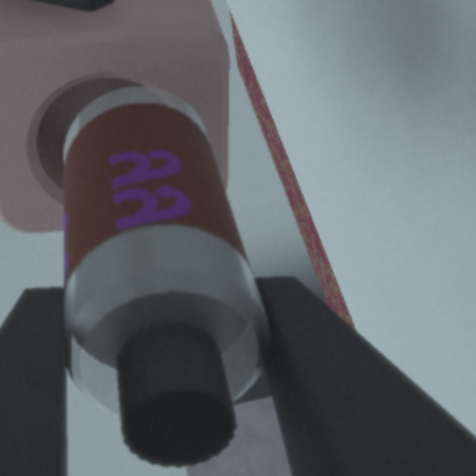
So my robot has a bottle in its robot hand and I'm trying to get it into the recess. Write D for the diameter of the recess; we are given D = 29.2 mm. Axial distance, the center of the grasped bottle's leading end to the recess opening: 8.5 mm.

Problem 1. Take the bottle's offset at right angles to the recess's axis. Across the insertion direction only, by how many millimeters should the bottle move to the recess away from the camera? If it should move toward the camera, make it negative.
+3.9 mm
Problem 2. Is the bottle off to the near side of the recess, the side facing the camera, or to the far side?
near
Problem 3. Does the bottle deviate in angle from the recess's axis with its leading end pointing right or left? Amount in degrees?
left, 1°
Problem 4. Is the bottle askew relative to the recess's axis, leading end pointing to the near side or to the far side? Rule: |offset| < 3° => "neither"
neither
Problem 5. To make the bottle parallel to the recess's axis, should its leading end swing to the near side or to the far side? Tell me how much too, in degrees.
near side, 2°
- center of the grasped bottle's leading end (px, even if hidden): [134, 149]
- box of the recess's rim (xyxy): [36, 82, 178, 207]
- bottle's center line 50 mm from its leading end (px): [160, 312]
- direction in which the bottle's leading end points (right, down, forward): [0.01, -0.60, 0.80]
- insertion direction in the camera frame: [0.02, -0.63, 0.78]
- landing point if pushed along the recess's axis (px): [132, 128]
